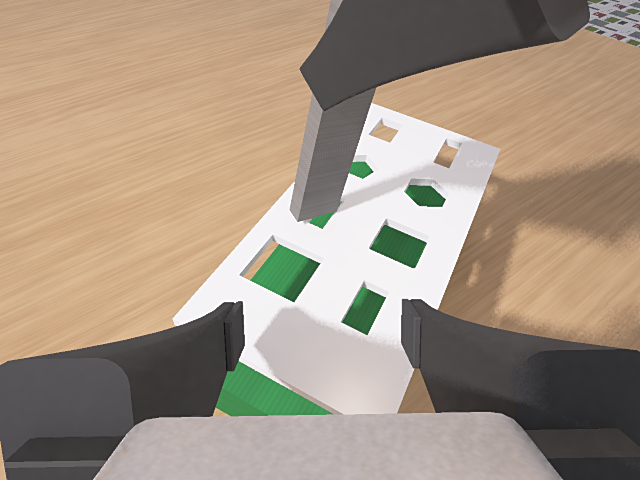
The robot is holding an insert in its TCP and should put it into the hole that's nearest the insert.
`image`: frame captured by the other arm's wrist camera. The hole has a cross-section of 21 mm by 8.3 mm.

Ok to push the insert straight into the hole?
Not yet. Tilt the insert's rear end 6 deg left, pivoting on its tip. Twist it 33 deg counterclockwise, as seen from its rear end. Shift the insert 5.4 mm right and 4.0 mm away from the camera. Then guide it straight in.
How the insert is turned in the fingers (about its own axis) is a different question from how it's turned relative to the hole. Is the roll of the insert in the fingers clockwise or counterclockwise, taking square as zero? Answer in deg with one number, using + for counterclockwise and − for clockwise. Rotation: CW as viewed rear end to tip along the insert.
-19
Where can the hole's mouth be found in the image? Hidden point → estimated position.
(325, 210)
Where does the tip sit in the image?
(313, 210)
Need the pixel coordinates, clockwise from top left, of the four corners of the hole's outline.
(327, 193), (342, 200), (322, 227), (306, 220)
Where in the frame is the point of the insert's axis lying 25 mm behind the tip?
(324, 168)
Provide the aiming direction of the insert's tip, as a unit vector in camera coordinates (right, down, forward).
[-0.20, 0.64, 0.74]
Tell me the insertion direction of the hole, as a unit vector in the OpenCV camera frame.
[-0.09, 0.64, 0.76]
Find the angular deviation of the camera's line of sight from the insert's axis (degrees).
46
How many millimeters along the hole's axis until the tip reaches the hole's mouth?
2.7 mm
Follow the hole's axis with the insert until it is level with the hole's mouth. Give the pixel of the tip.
(312, 214)
